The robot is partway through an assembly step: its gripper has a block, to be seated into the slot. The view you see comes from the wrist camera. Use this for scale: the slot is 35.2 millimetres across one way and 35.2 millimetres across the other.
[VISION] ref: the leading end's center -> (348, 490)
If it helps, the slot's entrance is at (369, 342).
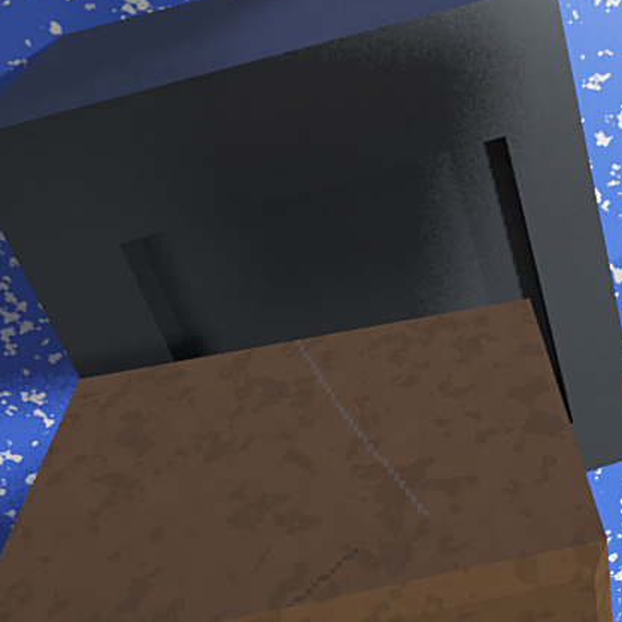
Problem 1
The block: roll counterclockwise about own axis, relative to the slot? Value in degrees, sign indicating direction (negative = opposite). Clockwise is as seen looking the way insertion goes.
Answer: -6
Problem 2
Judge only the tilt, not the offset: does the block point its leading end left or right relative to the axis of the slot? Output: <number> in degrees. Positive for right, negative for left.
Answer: 1
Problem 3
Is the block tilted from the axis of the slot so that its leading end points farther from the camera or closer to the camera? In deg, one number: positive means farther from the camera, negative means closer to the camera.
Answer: 0
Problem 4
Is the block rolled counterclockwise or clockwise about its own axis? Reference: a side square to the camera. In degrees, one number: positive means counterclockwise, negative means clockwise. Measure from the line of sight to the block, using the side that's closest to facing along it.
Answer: 10
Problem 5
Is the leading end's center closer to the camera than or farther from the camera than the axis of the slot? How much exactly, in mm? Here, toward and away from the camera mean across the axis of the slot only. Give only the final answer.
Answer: 0.5 mm closer
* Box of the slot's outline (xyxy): [119, 135, 573, 522]
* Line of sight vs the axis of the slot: 38°
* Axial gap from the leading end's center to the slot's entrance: 18.0 mm
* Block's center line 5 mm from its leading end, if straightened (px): (349, 547)
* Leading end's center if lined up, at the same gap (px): (378, 491)
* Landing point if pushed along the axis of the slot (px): (345, 340)
